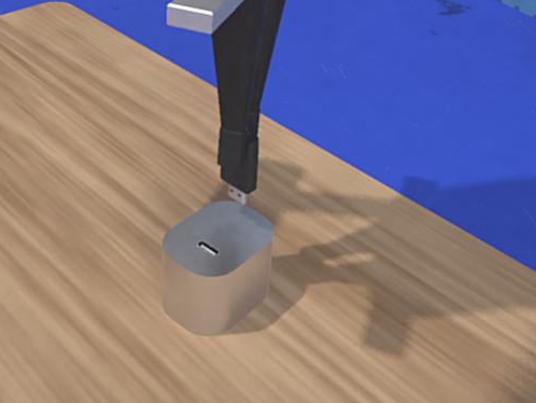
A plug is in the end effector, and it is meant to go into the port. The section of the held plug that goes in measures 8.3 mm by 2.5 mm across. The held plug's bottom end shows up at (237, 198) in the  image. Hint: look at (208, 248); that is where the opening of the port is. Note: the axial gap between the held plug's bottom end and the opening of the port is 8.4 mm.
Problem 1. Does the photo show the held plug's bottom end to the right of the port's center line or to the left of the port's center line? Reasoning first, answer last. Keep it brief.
Leading end at (237, 198), port at (208, 248)
Gap along the axis ≈ 8.4 mm
Pushed straight in, it lands at (236, 216)
Its miss has a component of 25.9 px right
Scale that way ≈ 2.75 px/mm
Offset = 25.9 / 2.75 = 9.4 mm
=> Right
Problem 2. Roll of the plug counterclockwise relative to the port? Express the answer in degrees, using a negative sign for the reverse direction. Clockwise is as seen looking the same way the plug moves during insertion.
-3
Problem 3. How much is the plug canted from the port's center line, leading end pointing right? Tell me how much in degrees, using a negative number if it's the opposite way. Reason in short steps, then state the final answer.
Leading end at (237, 198)
10 mm back along its center line: (238, 177)
If it were straight, that would be at (238, 176)
The difference has a component of 0.6 px left
At about 2.77 px/mm, that's 0.6 / 2.77 = 0.2 mm
Its rear end leans asin(0.2 / 10) = 1° that way, so its leading end points right
=> 1
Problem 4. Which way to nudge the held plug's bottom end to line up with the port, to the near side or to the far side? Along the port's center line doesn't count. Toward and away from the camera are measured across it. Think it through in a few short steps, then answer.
Leading end at (237, 198), port at (208, 248)
Gap along the axis ≈ 8.4 mm
Pushed straight in, it lands at (236, 216)
Its miss has a component of 33.5 px to the far side
Scale that way ≈ 1.82 px/mm
Offset = 33.5 / 1.82 = 18.4 mm
=> Near side
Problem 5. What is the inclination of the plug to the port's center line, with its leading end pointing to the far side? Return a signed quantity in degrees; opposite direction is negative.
1
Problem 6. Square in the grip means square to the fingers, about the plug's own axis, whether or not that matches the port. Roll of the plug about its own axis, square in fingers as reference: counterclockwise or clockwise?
Clockwise
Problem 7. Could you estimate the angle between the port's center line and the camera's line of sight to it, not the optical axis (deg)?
48
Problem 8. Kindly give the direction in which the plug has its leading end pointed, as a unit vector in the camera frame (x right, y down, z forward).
[0.00, 0.85, 0.52]
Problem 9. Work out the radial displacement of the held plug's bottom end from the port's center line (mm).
20.7
